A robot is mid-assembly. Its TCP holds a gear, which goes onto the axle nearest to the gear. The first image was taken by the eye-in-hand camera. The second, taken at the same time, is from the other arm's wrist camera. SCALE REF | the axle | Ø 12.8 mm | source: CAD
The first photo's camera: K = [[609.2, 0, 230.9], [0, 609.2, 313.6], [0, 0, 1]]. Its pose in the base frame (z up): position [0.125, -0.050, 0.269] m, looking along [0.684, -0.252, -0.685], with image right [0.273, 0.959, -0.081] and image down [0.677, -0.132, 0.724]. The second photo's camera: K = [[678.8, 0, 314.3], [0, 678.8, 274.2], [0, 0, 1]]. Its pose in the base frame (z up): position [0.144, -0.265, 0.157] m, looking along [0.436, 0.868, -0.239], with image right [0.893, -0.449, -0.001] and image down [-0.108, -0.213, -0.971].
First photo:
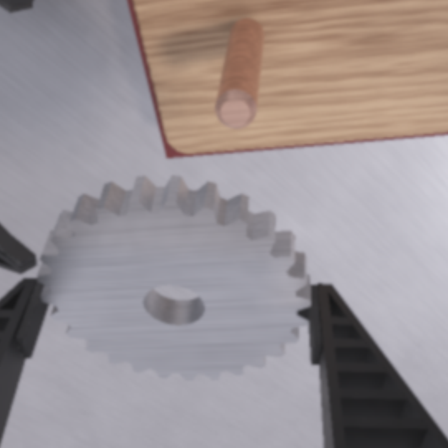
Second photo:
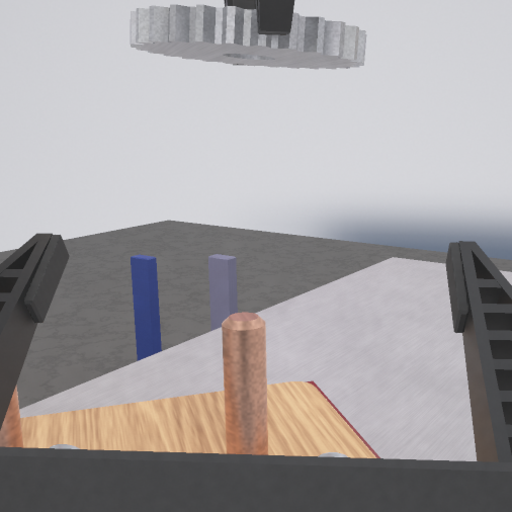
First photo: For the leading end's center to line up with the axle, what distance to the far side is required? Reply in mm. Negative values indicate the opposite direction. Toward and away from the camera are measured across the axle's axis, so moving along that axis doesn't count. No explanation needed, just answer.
-3.9

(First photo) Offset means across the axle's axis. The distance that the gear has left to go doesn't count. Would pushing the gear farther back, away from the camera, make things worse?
Yes

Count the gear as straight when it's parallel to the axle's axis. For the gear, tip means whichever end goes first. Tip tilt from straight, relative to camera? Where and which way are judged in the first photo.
4° toward the camera.

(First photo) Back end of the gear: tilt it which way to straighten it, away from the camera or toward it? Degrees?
Toward the camera, 4°

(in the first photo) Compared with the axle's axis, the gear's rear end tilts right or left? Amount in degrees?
1 degree right

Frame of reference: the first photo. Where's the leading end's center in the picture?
(178, 280)

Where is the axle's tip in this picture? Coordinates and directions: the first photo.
(235, 112)

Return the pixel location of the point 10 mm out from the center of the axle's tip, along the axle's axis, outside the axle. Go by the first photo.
(232, 130)

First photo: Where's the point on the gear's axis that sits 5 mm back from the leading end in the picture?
(175, 297)

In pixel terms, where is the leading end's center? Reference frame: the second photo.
(249, 56)

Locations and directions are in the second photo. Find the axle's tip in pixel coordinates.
(243, 316)

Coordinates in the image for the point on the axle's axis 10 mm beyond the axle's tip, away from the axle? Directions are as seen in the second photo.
(242, 283)

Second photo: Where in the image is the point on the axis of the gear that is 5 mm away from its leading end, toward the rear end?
(250, 36)

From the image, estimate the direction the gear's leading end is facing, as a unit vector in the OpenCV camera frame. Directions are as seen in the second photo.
[-0.07, 0.97, 0.22]

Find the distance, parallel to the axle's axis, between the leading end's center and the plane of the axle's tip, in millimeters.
71.6 mm

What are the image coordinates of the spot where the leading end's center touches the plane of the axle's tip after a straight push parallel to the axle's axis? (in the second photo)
(255, 323)

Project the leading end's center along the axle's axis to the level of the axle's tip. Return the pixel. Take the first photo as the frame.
(211, 120)
